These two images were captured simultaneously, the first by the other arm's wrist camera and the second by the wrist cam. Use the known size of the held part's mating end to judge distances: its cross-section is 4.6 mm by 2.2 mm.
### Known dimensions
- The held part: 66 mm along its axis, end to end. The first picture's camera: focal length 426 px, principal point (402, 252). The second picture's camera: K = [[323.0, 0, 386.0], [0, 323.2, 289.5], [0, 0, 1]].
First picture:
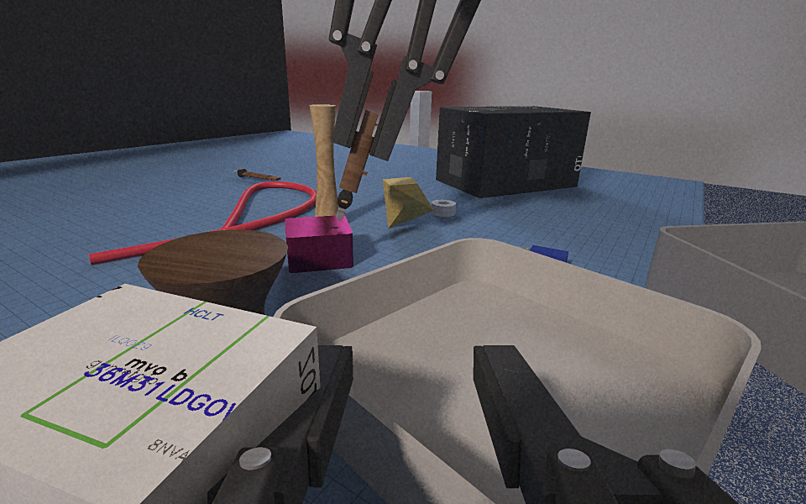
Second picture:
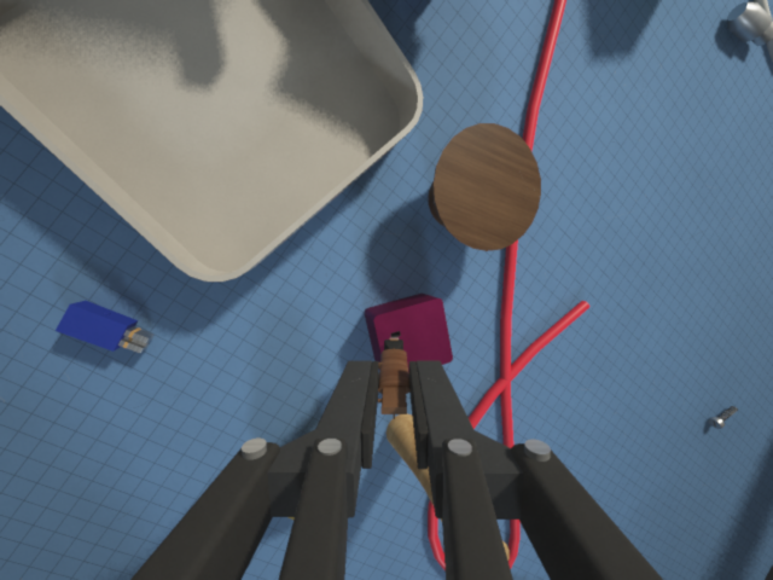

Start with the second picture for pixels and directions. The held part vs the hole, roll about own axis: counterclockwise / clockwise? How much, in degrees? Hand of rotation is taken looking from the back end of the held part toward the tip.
Unclear from this view: somewhere between 30° clockwise and 2° counterclockwise. I'd look again from closer, or from another side.

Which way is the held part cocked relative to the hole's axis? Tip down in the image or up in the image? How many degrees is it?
up, 3°

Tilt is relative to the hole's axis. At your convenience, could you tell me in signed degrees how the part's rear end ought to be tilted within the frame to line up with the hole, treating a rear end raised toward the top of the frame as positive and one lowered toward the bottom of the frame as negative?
+3°

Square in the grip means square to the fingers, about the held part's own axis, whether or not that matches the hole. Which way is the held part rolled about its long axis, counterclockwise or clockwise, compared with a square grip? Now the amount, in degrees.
Can't tell exactly from this view: somewhere between 15° clockwise and 17° counterclockwise. I'd look again from closer, or from another side.

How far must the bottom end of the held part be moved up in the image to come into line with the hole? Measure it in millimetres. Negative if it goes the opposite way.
0.7

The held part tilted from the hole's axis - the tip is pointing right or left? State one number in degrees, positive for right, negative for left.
18
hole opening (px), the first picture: (334, 227)
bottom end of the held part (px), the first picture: (338, 220)
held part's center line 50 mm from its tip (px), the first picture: (363, 139)
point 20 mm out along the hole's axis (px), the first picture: (333, 195)
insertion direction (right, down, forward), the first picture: [-0.02, 0.92, 0.38]
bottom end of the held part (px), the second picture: (393, 338)
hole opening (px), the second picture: (395, 334)
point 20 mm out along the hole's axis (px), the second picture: (410, 345)
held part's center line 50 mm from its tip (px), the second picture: (394, 386)
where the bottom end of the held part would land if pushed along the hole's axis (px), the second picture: (391, 336)
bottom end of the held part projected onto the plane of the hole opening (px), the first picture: (338, 227)

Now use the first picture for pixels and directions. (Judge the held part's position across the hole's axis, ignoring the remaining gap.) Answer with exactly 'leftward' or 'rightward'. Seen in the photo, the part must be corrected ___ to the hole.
leftward

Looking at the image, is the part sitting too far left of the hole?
No
